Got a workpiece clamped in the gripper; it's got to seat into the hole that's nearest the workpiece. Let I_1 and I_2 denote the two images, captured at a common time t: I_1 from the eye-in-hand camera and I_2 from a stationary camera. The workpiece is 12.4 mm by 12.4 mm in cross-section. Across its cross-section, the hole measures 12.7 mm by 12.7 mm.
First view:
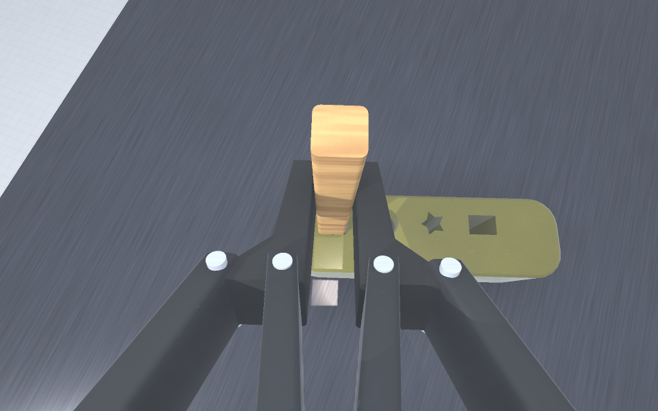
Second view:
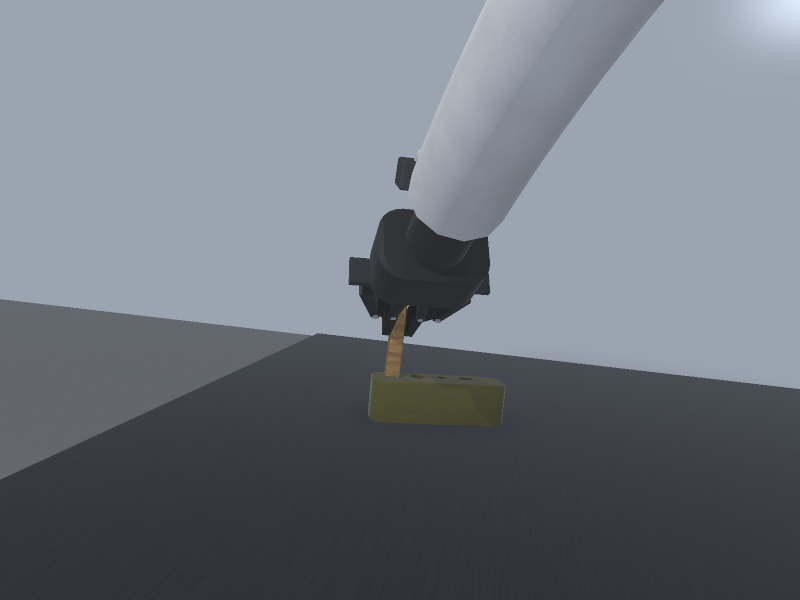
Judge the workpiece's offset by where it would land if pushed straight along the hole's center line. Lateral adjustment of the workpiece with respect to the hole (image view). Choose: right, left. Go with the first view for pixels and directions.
Right
